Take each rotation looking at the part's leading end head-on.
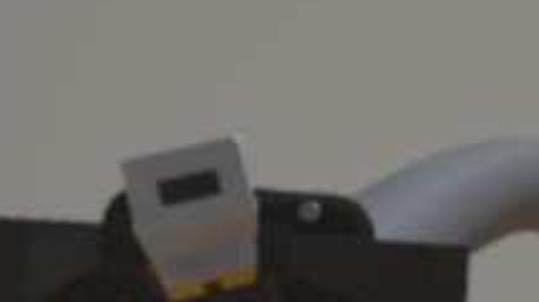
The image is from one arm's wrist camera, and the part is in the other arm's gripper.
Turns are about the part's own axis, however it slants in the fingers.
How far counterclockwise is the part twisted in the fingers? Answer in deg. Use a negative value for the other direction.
18.0
